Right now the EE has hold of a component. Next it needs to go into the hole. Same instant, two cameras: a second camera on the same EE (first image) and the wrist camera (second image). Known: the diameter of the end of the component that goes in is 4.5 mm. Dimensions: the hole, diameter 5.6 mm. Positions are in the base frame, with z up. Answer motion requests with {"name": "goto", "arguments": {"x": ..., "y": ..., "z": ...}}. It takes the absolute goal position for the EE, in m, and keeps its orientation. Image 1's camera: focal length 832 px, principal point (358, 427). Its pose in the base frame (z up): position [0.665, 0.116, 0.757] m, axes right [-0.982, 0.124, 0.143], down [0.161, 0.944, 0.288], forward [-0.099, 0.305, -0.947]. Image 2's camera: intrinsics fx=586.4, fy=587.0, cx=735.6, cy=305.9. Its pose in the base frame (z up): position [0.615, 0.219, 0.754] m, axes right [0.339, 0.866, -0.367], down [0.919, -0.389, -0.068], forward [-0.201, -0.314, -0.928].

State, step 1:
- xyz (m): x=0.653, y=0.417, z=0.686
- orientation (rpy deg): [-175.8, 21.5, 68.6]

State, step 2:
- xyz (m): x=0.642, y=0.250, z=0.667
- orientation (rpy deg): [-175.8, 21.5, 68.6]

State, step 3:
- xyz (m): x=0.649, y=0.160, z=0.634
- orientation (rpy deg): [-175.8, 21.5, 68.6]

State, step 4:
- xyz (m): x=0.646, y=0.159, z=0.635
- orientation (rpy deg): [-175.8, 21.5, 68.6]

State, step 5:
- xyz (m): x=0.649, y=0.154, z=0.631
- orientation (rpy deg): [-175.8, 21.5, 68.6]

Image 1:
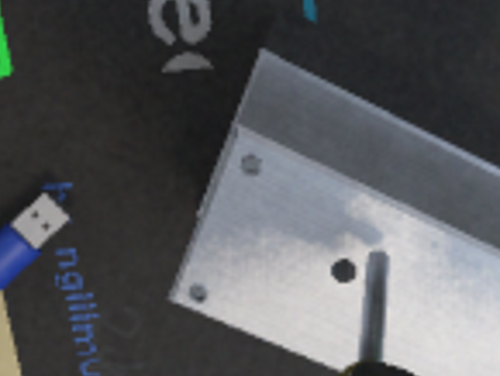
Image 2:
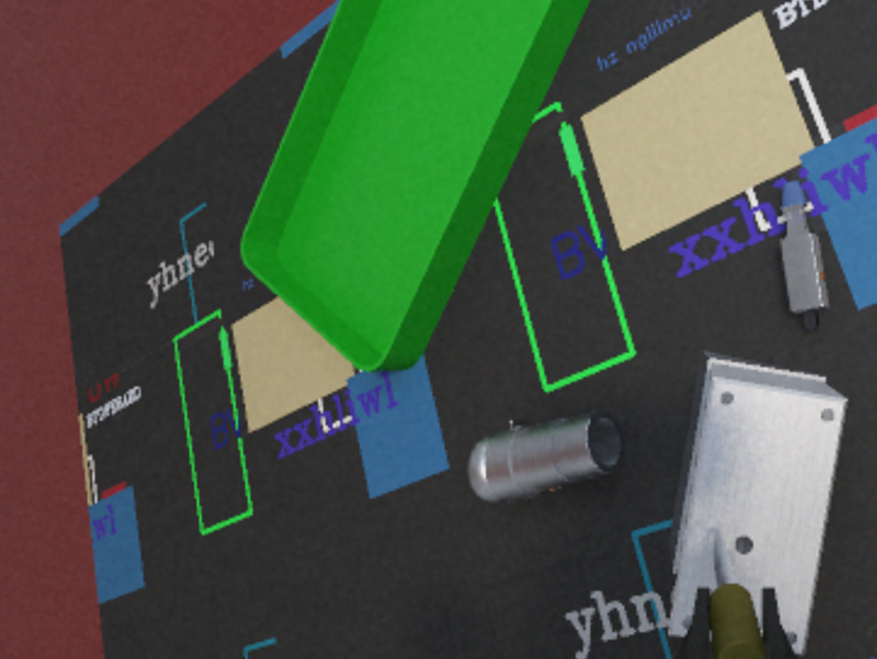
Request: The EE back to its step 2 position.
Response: {"name": "goto", "arguments": {"x": 0.642, "y": 0.250, "z": 0.667}}
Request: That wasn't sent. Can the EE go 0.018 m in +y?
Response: {"name": "goto", "arguments": {"x": 0.649, "y": 0.172, "z": 0.631}}
